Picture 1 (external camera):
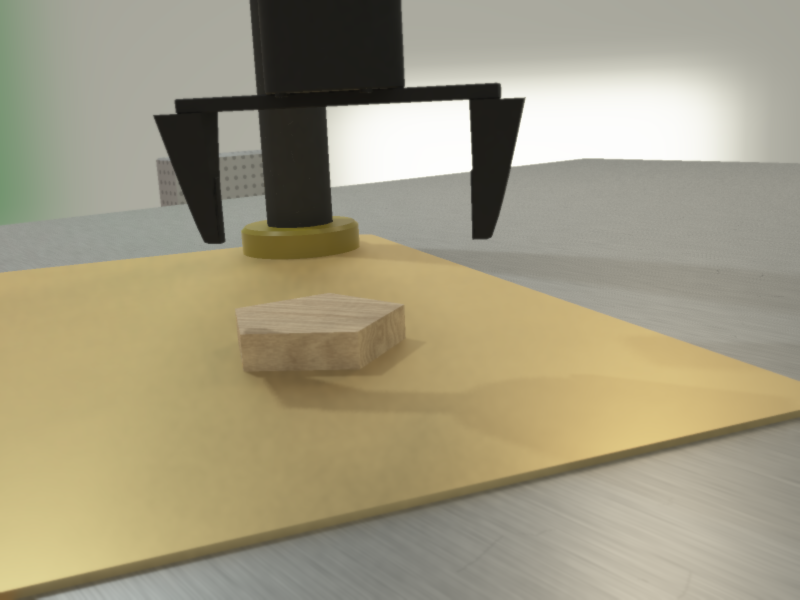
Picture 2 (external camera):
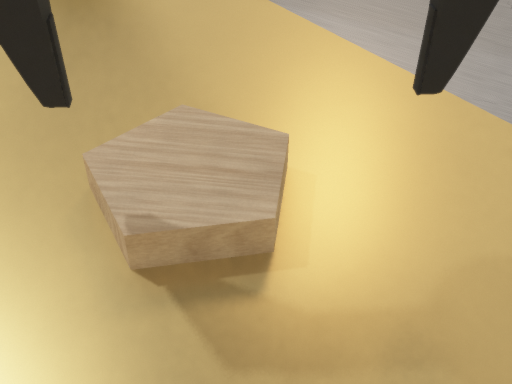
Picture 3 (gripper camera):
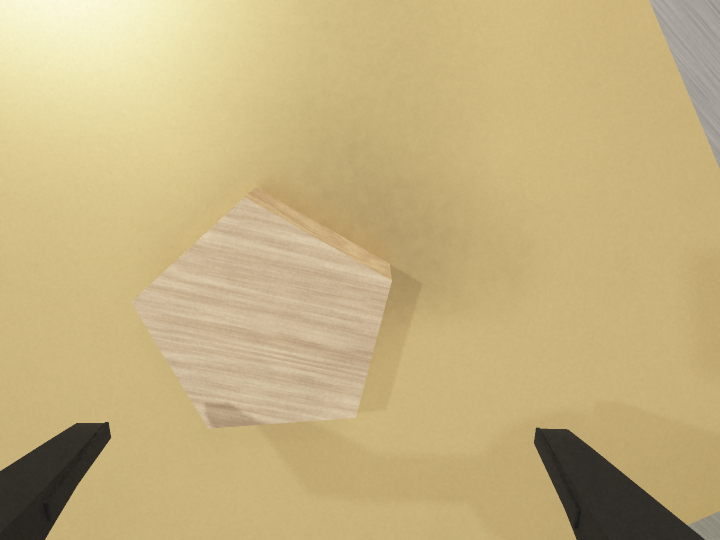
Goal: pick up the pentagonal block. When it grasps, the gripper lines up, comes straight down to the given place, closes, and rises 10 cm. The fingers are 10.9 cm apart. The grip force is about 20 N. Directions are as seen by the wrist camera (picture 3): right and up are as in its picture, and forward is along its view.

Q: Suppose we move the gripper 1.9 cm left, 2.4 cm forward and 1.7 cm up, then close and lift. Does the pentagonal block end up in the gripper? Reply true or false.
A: false

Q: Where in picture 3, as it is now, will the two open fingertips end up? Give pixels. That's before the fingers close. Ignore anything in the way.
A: [82, 348] and [444, 353]

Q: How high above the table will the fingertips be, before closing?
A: 2.3 cm

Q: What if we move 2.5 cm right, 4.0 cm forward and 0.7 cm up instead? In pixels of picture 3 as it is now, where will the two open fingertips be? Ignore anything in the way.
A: [240, 372] and [569, 376]

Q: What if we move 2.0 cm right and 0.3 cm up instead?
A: [186, 418] and [610, 424]

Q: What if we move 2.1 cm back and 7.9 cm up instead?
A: [64, 96] and [566, 101]

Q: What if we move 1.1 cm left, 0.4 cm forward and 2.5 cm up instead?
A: [78, 330] and [489, 335]

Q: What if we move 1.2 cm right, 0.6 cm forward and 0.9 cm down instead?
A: [164, 458] and [571, 463]
